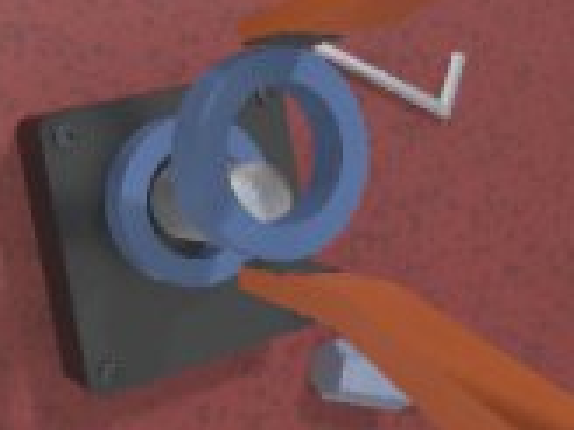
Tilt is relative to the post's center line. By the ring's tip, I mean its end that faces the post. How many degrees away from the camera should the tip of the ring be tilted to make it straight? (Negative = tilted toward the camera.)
4°
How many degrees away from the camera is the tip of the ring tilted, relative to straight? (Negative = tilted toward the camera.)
-4°
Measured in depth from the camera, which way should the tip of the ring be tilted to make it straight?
Away from the camera
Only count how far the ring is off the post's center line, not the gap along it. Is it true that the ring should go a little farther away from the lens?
Yes
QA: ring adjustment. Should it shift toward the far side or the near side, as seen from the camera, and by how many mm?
Far side, 7.5 mm
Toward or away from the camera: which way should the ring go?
Away from the camera
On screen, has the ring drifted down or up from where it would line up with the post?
Up
